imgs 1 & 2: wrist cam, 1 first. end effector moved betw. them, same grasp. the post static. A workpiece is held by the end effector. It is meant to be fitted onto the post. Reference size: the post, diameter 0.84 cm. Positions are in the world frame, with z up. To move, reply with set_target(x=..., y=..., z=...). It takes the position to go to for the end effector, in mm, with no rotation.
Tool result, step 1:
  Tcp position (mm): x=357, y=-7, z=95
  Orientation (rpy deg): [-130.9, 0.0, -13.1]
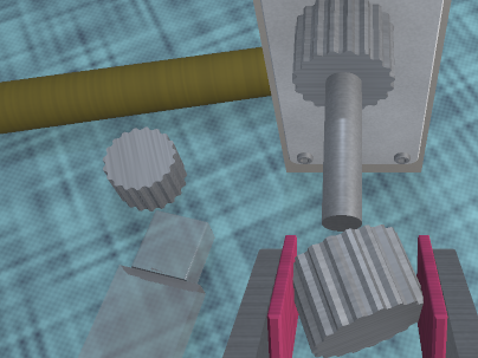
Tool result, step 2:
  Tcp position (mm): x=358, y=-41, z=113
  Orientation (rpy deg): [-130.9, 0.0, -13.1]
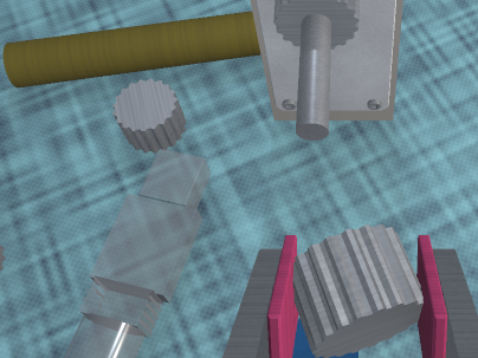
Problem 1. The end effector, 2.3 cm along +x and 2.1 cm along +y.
set_target(x=381, y=-20, z=113)
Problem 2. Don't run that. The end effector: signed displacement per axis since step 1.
x=1, y=-34, z=18
